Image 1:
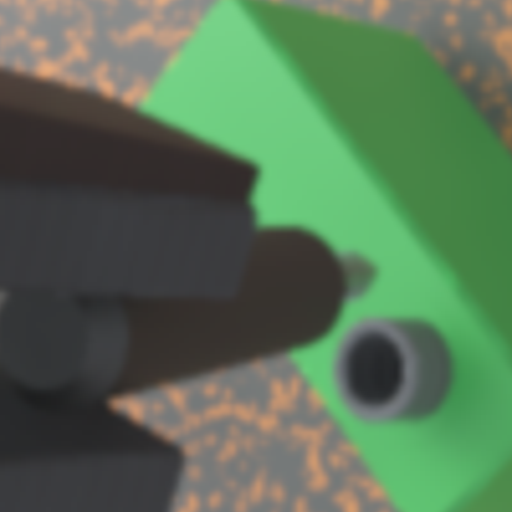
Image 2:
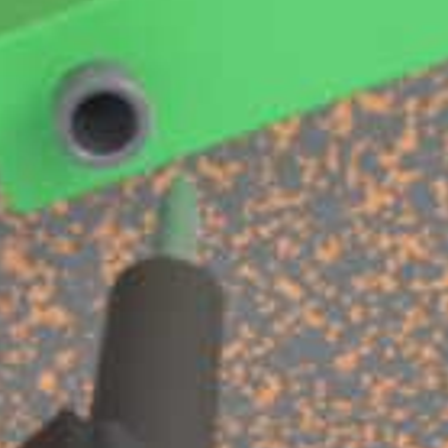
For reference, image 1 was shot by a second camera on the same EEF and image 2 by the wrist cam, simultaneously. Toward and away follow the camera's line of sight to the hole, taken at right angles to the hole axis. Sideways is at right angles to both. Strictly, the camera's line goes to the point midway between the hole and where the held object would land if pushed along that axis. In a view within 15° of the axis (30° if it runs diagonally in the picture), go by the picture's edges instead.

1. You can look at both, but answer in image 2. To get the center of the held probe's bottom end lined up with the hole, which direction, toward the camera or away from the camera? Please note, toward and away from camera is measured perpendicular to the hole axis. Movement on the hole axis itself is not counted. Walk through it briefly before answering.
Image 2: tip at [181, 169], hole at [103, 125]
Image 1: tip at [376, 270], hole at [372, 369]
Let g be the gap along the axis, d the offset away from image 2's camera, and s the offset to the right in image 2
s ≈ 7.0 mm
In image 2 it looks 7.2 mm out along the axis: 0.38 g + 0.92 d - 0.06 s = 7.2
In image 1 it looks -0.6 mm out along the axis: 0.6 g - 0.62 d + 0.51 s = -0.6
Solving: g = 1.1 mm, d = 7.8 mm
So: toward
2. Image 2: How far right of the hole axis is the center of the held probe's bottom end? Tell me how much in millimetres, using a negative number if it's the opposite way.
7.0
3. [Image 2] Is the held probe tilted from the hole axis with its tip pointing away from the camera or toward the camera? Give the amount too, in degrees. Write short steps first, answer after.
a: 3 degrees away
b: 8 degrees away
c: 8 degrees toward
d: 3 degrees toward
Tip at [181, 169]
30 mm back along its center line: [160, 347]
If it were straight, that would be at [229, 296]
The difference has a component of 36.3 px away from the camera
At about 8.82 px/mm, that's 36.3 / 8.82 = 4.1 mm
Its tail end leans asin(4.1 / 30) = 8° that way, so its tip points toward the camera
So: c
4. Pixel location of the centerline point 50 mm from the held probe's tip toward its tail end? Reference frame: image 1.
[152, 313]
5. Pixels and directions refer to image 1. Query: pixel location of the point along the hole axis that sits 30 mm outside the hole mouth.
[177, 372]
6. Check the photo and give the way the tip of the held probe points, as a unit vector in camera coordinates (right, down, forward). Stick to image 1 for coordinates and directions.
[0.33, -0.13, 0.94]
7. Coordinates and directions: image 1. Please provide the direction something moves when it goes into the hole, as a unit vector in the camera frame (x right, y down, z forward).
[0.57, -0.02, 0.82]
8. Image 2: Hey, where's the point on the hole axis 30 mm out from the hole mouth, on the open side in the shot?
[133, 244]
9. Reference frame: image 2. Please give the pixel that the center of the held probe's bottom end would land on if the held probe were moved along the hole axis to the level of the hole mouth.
[180, 165]
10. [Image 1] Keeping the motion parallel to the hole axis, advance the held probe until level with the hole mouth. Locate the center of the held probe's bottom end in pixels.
[383, 270]
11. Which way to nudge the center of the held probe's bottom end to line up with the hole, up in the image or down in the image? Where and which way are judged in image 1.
down
